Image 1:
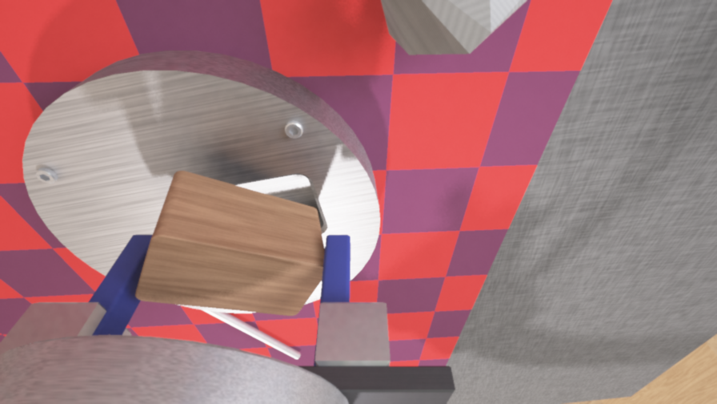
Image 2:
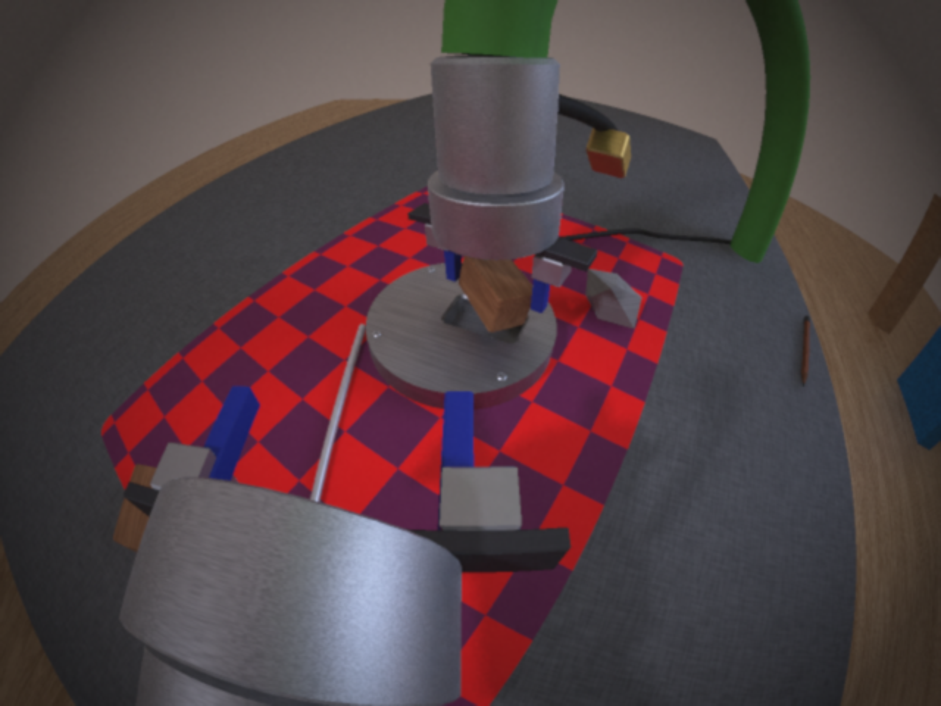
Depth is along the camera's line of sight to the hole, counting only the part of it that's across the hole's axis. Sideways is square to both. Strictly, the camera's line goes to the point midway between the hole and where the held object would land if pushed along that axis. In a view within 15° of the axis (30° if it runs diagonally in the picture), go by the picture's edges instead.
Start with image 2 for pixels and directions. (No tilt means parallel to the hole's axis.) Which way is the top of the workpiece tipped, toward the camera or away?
toward

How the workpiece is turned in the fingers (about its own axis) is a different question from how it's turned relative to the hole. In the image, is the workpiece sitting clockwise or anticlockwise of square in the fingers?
clockwise

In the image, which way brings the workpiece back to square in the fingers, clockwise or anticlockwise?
anticlockwise

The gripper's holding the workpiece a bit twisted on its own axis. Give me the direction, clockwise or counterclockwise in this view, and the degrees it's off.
Clockwise, 31°

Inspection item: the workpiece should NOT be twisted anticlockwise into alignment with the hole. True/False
False

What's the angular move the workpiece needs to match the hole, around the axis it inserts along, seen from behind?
41 degrees counterclockwise

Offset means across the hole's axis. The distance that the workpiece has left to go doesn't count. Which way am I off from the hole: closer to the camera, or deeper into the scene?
Deeper into the scene.

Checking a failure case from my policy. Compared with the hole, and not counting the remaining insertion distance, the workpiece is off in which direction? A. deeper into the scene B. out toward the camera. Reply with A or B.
A

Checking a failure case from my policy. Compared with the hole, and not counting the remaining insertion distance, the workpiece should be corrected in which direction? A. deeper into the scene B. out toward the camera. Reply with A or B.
B

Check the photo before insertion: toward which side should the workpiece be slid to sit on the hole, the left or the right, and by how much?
The left, 2.7 mm

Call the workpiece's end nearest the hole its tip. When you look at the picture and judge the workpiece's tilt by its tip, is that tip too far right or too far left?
The tip is too far left.

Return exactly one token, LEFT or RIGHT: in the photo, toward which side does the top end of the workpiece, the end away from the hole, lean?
RIGHT
